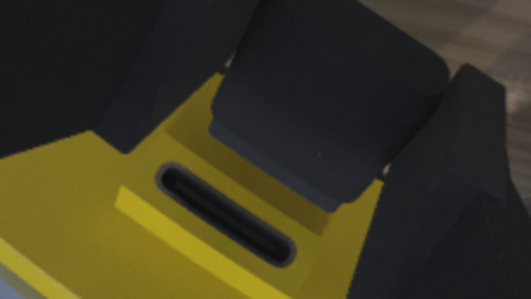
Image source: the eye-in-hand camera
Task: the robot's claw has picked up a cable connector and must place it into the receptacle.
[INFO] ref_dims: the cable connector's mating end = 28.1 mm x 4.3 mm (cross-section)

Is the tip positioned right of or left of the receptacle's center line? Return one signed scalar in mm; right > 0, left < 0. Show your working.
Tip at (273, 166), receptacle at (225, 215)
Gap along the axis ≈ 13.3 mm
Pushed straight in, it lands at (254, 195)
Its miss has a component of 24.6 px right
Scale that way ≈ 5.09 px/mm
Offset = 24.6 / 5.09 = 4.8 mm
So: 4.8

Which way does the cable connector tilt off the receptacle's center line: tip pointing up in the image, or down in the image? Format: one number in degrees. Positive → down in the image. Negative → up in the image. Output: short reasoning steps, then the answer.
Tip at (273, 166)
30 mm back along its center line: (327, 85)
If it were straight, that would be at (328, 85)
The difference has a component of 0.3 px down in the image
At about 5.16 px/mm, that's 0.3 / 5.16 = 0.1 mm
Its tail end leans asin(0.1 / 30) = 0° that way
So: 0

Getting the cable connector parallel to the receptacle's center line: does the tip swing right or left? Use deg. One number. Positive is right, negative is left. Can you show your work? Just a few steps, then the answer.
Tip at (273, 166)
30 mm back along its center line: (327, 85)
If it were straight, that would be at (328, 85)
The difference has a component of 0.4 px left
At about 6.26 px/mm, that's 0.4 / 6.26 = 0.1 mm
Its tail end leans asin(0.1 / 30) = 0° that way
So: 0

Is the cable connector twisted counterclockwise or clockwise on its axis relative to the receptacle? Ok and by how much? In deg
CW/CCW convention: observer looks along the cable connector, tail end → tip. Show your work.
Across its tip, its midline runs from (210, 124) to (337, 208)
Matched to the receptacle, that would run from (210, 124) to (337, 208)
So it's rolled about 0°
So: 0°

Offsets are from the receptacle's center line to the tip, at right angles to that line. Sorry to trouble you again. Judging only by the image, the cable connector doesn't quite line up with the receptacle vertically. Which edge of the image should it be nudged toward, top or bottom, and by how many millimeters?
Bottom, 6.2 mm
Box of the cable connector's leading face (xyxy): [208, 120, 339, 211]
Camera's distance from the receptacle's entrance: 16.3 cm
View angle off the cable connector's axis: 31°
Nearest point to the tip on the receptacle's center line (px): (242, 187)
